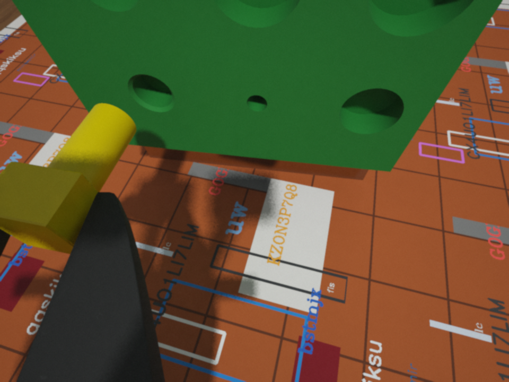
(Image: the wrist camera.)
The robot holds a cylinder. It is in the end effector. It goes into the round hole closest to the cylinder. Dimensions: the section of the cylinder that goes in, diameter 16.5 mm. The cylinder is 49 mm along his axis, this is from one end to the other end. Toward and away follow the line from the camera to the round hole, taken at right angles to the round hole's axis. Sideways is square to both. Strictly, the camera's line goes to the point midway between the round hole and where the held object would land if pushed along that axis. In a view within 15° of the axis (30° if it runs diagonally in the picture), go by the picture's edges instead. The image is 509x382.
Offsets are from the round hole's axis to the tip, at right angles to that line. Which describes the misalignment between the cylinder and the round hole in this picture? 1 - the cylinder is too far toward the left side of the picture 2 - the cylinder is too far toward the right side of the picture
1

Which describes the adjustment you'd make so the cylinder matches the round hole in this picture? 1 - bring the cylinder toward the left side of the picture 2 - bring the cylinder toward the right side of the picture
2

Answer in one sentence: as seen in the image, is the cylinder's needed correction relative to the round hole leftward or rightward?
Its needed correction is rightward.

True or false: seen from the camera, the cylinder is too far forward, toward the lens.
True

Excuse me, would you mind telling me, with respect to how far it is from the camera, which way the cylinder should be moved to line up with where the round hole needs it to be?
Farther from the camera

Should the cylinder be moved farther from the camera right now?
Yes

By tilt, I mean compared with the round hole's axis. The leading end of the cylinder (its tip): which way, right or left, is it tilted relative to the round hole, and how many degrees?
Right, 4°

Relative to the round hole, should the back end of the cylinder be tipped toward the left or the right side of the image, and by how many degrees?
Toward the right side, 4 degrees
